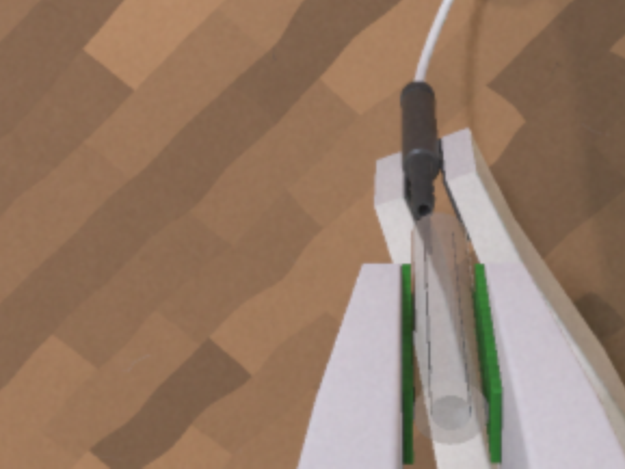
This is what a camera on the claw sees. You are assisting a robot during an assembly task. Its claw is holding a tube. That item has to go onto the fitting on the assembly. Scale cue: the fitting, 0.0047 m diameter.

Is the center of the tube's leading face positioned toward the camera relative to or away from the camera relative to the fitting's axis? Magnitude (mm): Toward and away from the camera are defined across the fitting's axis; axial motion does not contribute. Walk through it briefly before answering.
Leading end at (438, 237), fitting at (423, 210)
Gap along the axis ≈ 15.2 mm
Pushed straight on, it lands at (435, 192)
Its miss has a component of 16.8 px toward the camera
Scale that way ≈ 4.93 px/mm
Offset = 16.8 / 4.93 = 3.4 mm
Answer: Toward, 3.4 mm
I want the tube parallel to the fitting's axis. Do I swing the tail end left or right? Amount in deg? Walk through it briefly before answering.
Leading end at (438, 237)
30 mm back along its center line: (447, 356)
If it were straight, that would be at (448, 355)
The difference has a component of 1.1 px left
At about 7.35 px/mm, that's 1.1 / 7.35 = 0.1 mm
Its tail end leans asin(0.1 / 30) = 0° that way
Answer: 0°
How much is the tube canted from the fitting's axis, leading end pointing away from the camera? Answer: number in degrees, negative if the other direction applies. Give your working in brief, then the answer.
If it were straight, the tube would be seen about 31° from end-on
It's seen about 31° from end-on
Its tail end leans 31 - 31 = 0°
Answer: 0
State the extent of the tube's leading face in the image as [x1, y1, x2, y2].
[410, 211, 467, 262]
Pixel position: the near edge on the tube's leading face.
(437, 211)
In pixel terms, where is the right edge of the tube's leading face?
(467, 235)
